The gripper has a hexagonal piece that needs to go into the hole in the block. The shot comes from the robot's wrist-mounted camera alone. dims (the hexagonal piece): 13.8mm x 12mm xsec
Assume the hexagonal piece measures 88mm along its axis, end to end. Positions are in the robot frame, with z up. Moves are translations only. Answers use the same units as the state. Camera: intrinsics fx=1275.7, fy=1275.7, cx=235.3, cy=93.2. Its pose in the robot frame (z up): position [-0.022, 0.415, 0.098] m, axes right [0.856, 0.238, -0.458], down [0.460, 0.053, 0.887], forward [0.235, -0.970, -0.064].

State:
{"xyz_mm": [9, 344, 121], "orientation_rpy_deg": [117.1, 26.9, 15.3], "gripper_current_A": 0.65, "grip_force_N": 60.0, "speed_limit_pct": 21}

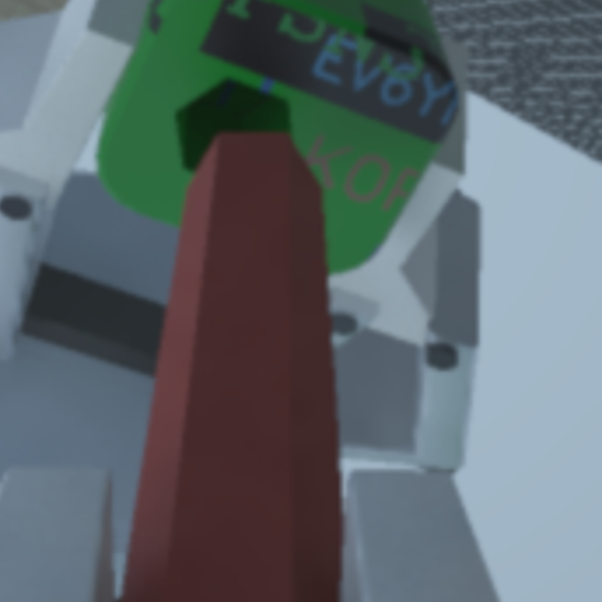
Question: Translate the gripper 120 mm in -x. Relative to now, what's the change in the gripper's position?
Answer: [-120, 0, 0]
